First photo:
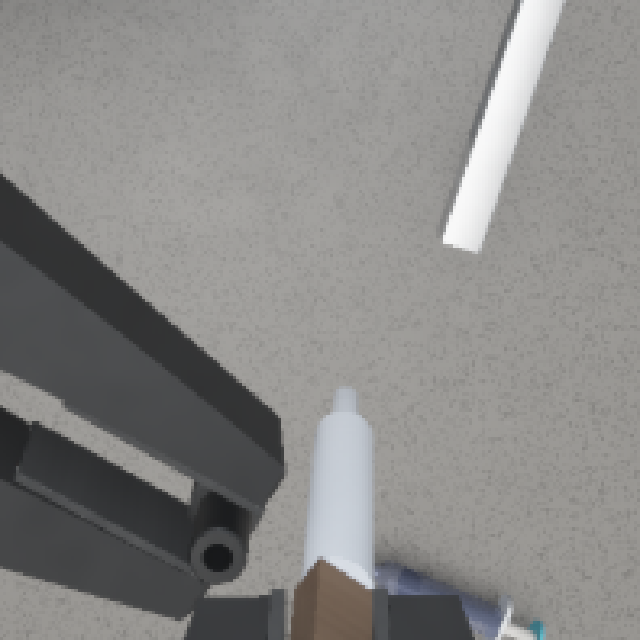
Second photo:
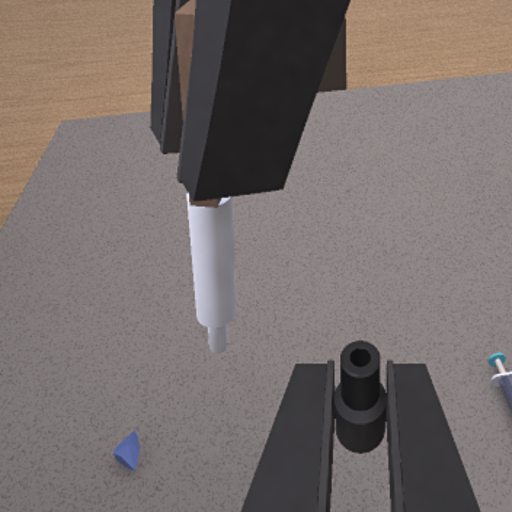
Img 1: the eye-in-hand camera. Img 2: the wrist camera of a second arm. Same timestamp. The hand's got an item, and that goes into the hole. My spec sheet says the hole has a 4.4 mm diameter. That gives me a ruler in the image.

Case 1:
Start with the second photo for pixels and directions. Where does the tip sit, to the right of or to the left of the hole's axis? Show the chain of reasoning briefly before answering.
Tip at (218, 345), hole at (360, 357)
Gap along the axis ≈ 0.8 mm
Pushed straight in, it lands at (219, 348)
Its miss has a component of 140.3 px to the left
Scale that way ≈ 4.84 px/mm
Offset = 140.3 / 4.84 = 29.0 mm
=> left

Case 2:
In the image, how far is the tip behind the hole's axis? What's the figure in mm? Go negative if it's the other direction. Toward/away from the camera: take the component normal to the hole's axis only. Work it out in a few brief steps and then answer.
The second photo: tip at (218, 345), hole at (360, 357)
The first photo: tip at (345, 398), hole at (217, 558)
Let g be the gap along the axis, d the offset away from the second photo's camera, and s the offset to the right in the second photo
s ≈ -29.0 mm
In the second photo it looks 2.2 mm out along the axis: 0.59 g + 0.79 d + 0.16 s = 2.2
In the first photo it looks 14.2 mm across the axis (right is positive): 0.98 d - 0.22 s = 14.2
Solving: g = 0.9 mm, d = 8.0 mm
=> 8.0

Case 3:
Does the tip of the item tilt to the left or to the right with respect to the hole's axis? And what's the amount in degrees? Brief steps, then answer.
Tip at (218, 345)
30 mm back along its center line: (212, 236)
If it were straight, that would be at (198, 236)
The difference has a component of 13.8 px to the right
At about 5.6 px/mm, that's 13.8 / 5.6 = 2.5 mm
Its rear end leans asin(2.5 / 30) = 5° that way, so its tip points to the left
=> left, 5 degrees
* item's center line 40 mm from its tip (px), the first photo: (336, 591)
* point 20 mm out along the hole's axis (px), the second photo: (360, 287)
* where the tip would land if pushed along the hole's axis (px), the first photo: (345, 396)
